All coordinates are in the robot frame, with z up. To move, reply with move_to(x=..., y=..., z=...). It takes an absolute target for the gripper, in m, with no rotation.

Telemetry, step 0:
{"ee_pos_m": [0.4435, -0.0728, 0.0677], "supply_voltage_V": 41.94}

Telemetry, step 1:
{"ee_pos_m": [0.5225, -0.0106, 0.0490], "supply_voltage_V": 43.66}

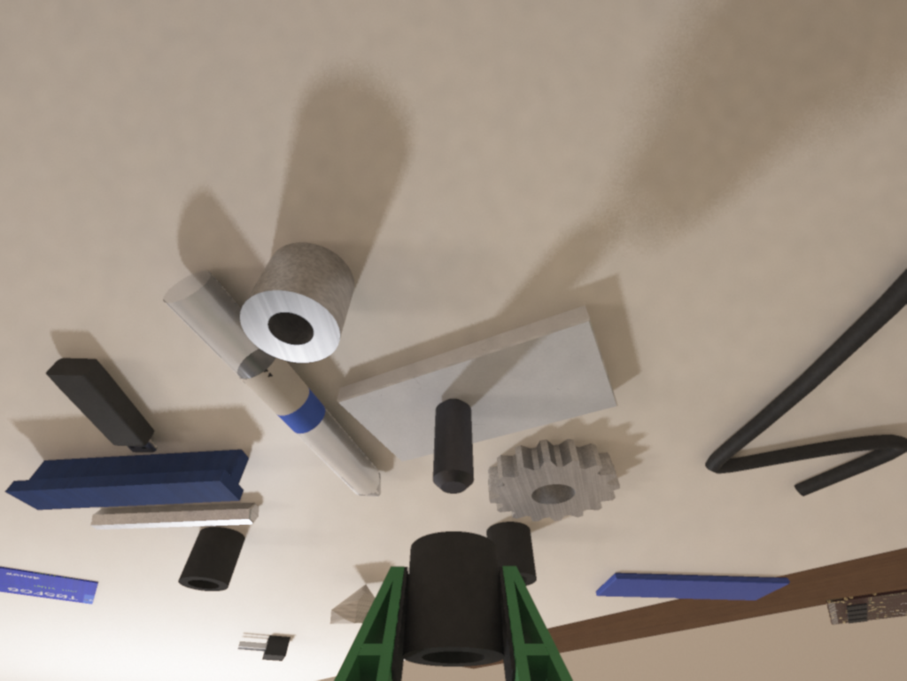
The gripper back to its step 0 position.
move_to(x=0.4435, y=-0.0728, z=0.0677)
